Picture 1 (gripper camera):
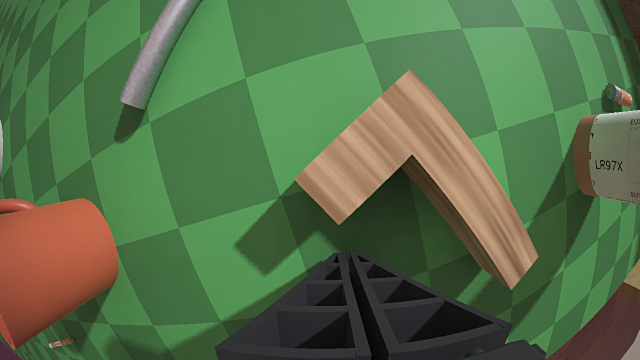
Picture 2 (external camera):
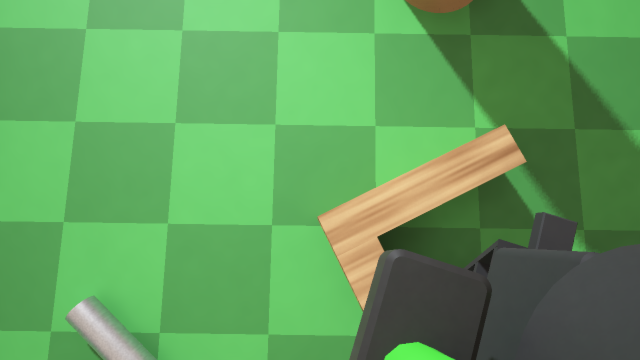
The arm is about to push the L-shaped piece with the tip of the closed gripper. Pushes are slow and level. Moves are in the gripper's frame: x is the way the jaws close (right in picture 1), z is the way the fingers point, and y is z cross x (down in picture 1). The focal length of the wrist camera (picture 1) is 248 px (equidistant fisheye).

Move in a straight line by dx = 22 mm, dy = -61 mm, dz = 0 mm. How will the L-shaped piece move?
It slides, and turns clockwise by about 35° (seen from above).

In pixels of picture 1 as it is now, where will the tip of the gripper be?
(396, 135)

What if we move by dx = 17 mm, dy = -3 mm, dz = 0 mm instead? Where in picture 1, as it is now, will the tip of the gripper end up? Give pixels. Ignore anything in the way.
(382, 262)
